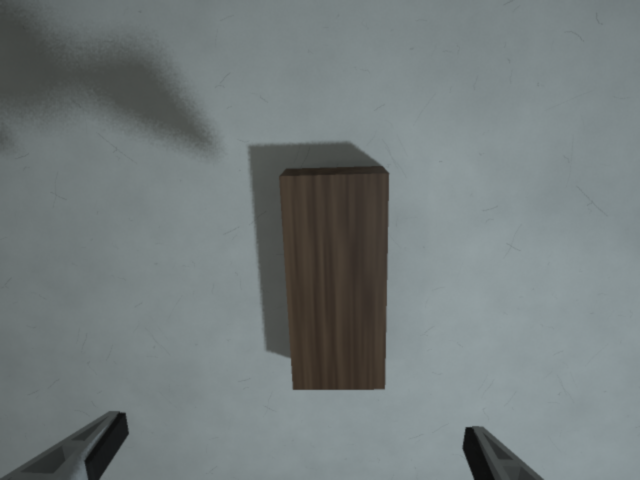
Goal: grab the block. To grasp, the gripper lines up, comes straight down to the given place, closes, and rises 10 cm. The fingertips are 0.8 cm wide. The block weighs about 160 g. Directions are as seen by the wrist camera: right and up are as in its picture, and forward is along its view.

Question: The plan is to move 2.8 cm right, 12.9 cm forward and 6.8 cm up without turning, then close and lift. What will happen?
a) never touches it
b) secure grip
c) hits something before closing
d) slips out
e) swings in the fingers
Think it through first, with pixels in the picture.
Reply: Open fingertips: (275, 216) and (433, 220)
Their height above the table: 1.1 cm
Way in: clear.
The fingers overlap it by 2.1 cm from their tips.
Width at the pads: 5.9 cm
Once gripped, the pads press on it head-on.
Weight: about 160 g
Center of mass: (336, 281), 4.0 cm horizontally from the middle of where it's gripped
The pads can hold that.
Answer: b

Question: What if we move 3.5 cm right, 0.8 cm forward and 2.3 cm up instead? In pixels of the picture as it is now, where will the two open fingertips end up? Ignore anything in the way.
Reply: (253, 337) and (570, 349)

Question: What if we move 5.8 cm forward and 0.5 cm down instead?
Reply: (192, 371) and (414, 380)
